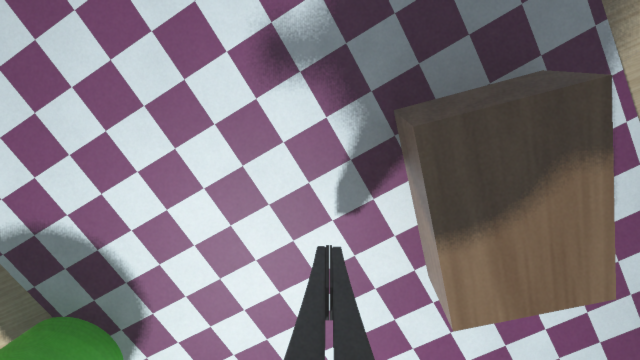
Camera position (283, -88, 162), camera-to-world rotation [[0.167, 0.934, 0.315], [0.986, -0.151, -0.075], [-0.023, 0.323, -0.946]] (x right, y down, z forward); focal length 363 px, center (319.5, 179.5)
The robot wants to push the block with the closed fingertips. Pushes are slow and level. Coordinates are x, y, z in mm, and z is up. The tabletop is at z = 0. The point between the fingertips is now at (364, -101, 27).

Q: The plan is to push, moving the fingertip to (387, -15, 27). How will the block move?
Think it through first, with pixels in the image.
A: The push goes from (329, 259) to (536, 279).
In the image, it goes mostly right.
The center of mass is at (498, 199). Projected to the push's height, it's at (506, 206).
The push's line passes below the center of mass.
Pushing right, below the center of mass, turns it counterclockwise.
Answer: It slides, and turns counterclockwise by about 45° (seen from above).
